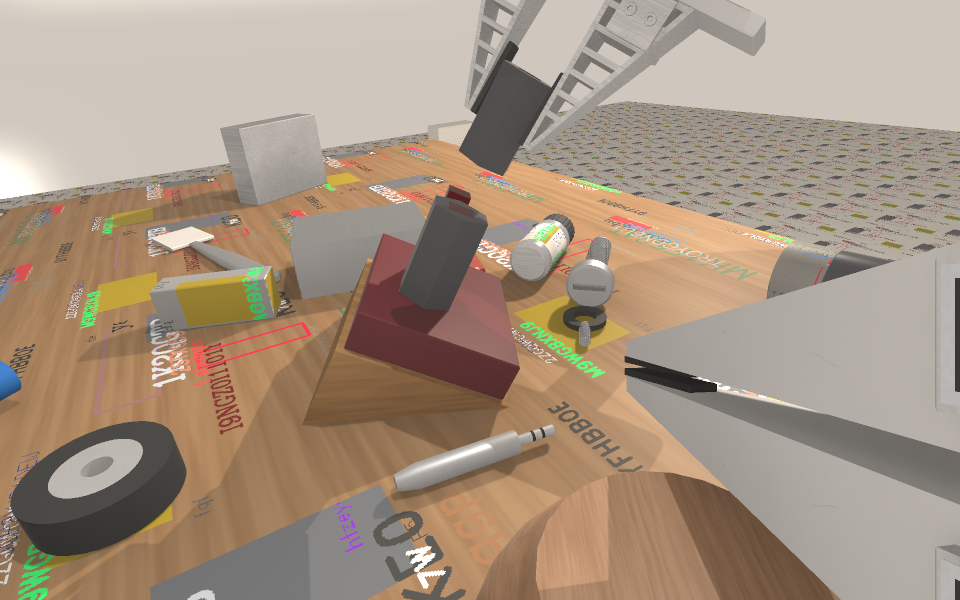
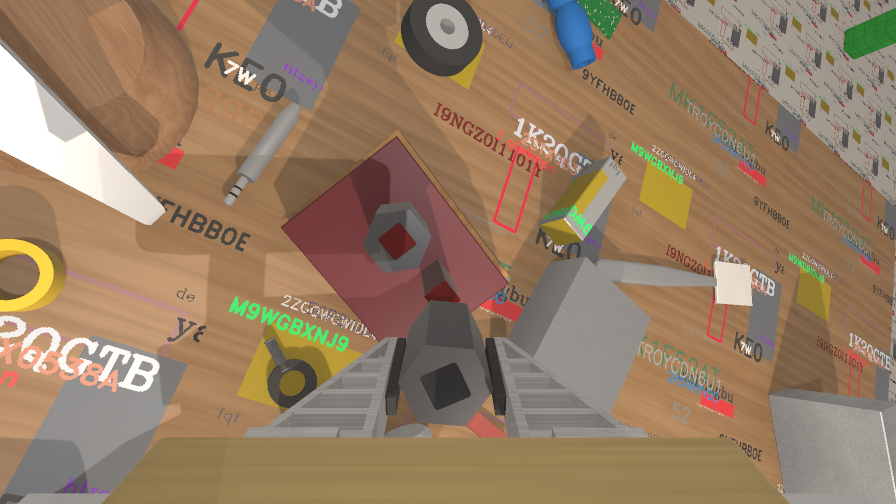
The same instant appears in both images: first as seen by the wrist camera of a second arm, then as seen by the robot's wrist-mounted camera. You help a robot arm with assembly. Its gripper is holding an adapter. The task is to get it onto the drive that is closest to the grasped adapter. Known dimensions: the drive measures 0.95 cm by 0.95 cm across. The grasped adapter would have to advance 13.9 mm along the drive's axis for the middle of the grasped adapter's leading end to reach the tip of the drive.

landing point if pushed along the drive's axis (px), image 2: [442, 317]

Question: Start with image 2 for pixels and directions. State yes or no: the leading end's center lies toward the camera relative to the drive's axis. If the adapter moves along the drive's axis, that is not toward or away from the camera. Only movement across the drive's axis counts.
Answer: no
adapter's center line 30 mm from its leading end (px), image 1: [519, 92]

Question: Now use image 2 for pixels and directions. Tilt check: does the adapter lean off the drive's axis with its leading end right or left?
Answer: right

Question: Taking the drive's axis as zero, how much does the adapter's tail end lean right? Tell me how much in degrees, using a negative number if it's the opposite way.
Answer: -4.9

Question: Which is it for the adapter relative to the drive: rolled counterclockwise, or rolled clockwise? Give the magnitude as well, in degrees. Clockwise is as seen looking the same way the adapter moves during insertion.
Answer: clockwise, 12.9 degrees

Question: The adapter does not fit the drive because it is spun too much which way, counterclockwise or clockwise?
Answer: clockwise
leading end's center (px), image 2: [445, 331]
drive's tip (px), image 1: [460, 191]
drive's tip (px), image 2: [442, 298]
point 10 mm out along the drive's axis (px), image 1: [469, 169]
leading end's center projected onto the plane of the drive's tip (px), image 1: [469, 192]

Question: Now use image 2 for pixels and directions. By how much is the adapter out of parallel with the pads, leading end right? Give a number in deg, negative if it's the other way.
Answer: 0.0
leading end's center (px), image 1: [482, 161]
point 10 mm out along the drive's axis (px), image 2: [445, 306]
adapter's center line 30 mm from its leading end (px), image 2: [445, 372]
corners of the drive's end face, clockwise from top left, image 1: [449, 184], [470, 193], [471, 199], [449, 190]
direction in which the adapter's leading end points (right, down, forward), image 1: [-0.47, 0.78, 0.42]

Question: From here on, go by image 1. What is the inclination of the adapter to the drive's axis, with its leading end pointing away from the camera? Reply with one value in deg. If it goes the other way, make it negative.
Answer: 2.3
